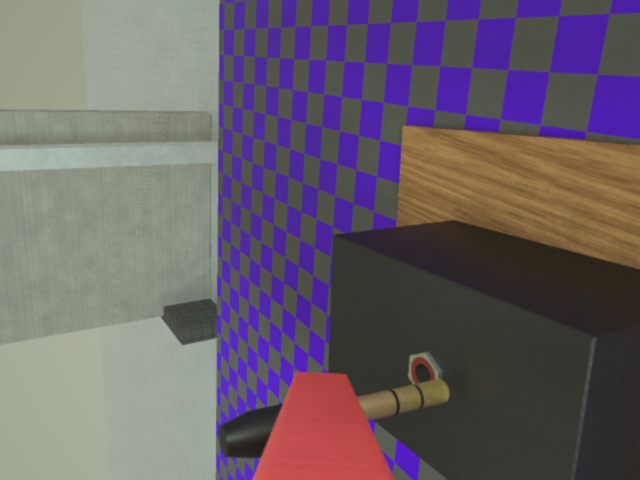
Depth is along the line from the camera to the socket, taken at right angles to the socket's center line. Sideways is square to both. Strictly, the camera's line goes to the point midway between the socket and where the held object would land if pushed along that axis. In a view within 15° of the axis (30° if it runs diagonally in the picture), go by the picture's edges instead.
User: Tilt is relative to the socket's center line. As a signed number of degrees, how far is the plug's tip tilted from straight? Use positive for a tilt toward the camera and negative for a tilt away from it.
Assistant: +5°
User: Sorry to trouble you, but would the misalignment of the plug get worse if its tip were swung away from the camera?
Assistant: No
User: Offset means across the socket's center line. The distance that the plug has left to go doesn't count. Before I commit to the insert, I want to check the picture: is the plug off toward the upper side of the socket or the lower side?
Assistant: It's off toward the lower side in the picture.
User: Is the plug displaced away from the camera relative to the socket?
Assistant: No
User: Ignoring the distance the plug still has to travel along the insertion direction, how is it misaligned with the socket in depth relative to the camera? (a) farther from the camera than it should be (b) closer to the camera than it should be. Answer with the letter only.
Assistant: b
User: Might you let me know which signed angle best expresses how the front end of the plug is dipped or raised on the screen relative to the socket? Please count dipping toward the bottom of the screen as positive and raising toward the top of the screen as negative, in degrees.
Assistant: +4°
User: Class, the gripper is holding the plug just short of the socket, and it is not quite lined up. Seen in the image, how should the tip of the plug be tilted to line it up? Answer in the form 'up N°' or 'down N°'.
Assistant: up 4°
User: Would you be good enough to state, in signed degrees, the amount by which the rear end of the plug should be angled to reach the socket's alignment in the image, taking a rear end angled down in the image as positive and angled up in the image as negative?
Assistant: +4°
